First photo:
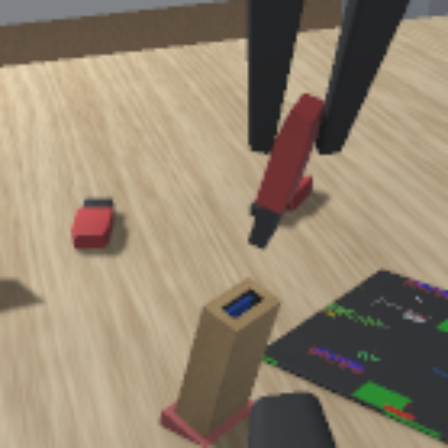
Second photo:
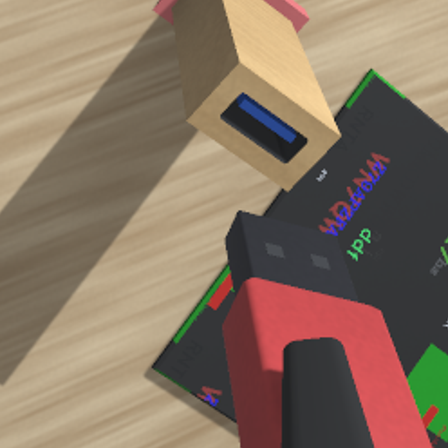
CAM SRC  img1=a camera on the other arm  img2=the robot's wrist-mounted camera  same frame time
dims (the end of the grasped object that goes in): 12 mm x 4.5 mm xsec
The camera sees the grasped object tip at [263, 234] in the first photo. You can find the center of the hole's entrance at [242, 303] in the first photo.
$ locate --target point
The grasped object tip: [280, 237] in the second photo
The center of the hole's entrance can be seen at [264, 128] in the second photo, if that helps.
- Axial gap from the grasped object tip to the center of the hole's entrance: 24 mm
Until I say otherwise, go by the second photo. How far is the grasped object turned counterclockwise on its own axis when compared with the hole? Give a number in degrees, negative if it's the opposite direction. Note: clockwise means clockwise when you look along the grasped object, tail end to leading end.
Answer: 20
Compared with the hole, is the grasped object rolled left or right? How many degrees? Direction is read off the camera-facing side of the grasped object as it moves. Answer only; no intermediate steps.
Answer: 20 deg left
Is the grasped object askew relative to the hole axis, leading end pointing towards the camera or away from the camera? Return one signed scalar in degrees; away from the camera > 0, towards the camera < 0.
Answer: -2
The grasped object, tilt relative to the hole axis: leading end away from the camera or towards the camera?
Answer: Towards
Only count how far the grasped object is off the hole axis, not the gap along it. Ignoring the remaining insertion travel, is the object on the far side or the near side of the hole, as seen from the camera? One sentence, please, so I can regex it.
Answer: It is on the near side.
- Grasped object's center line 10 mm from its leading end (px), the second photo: [297, 301]
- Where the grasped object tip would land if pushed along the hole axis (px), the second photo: [251, 126]
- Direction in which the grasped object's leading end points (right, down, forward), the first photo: [-0.21, 0.82, 0.53]
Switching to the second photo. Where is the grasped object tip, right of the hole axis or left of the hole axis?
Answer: Left
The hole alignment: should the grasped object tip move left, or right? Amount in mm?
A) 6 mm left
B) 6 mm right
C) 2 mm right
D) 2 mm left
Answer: C
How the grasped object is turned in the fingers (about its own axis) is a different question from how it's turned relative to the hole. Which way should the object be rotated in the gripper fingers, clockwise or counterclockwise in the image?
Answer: Counterclockwise
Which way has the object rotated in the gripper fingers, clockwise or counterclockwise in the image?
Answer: Clockwise
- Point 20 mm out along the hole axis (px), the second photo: [289, 217]
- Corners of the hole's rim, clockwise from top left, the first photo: [219, 308], [250, 288], [265, 299], [235, 319]
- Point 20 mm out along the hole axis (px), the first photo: [260, 243]
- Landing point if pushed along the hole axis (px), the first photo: [240, 308]
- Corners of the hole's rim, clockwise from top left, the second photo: [242, 91], [310, 140], [286, 165], [218, 117]
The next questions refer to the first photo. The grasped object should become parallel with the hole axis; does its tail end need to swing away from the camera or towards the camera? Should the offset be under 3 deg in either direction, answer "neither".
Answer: neither
